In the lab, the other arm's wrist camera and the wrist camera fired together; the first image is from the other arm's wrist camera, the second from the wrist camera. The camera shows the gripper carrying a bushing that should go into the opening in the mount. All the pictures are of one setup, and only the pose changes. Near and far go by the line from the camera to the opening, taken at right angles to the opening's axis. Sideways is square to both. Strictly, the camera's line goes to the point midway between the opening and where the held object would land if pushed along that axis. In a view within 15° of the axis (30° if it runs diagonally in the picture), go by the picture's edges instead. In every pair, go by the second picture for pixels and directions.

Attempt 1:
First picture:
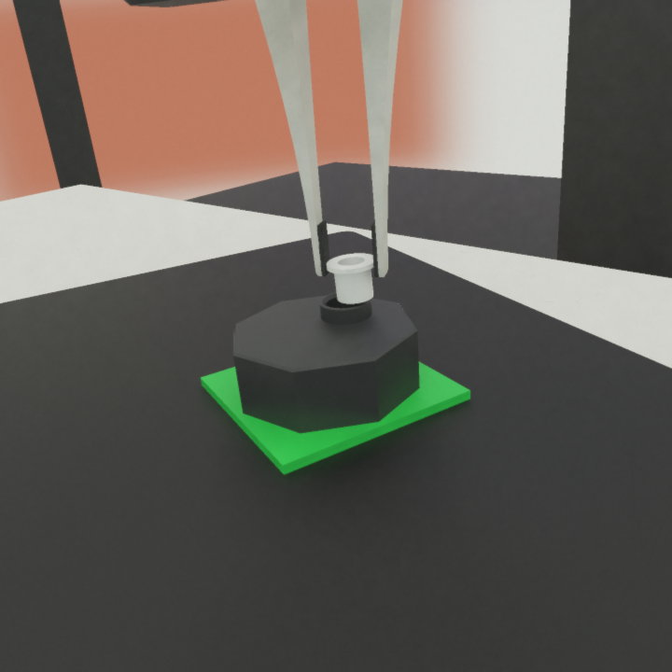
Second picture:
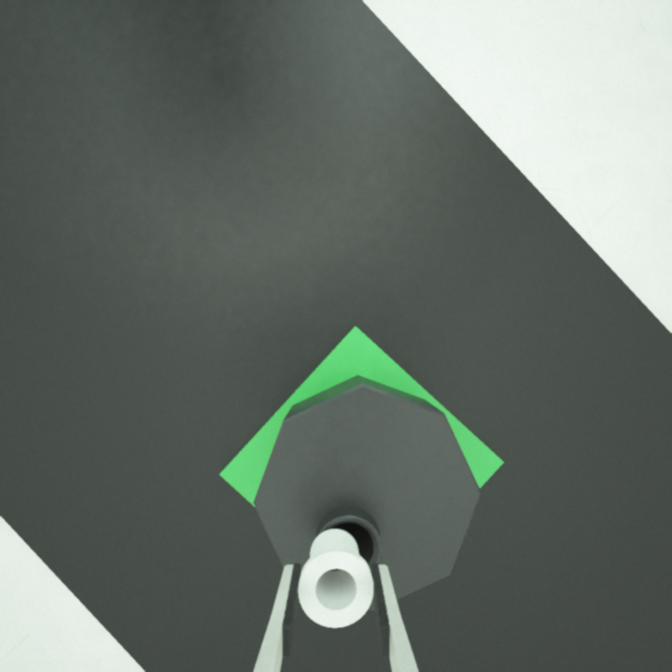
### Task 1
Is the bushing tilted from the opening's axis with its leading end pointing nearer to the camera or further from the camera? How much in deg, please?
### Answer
1° further
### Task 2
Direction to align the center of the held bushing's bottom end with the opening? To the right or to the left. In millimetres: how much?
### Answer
4.8 mm right

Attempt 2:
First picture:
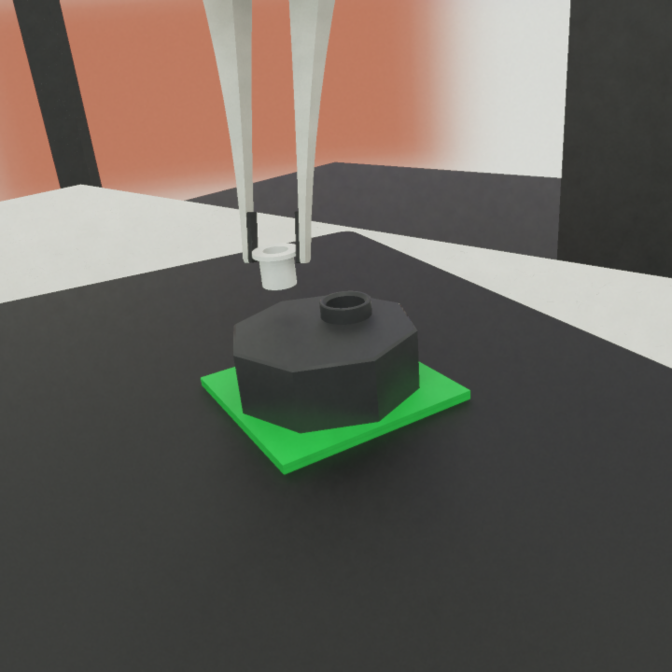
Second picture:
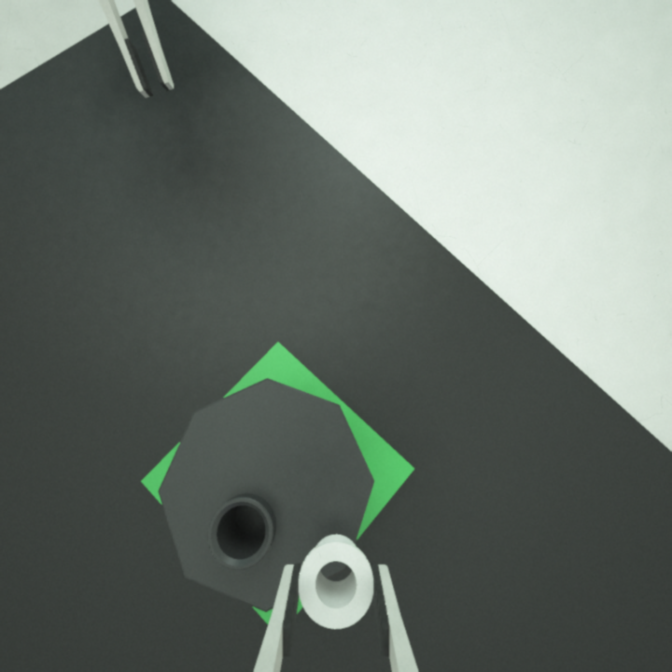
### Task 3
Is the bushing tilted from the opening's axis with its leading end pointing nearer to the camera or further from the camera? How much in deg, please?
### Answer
0°
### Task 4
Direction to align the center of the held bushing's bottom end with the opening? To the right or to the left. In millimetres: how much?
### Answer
33.6 mm left
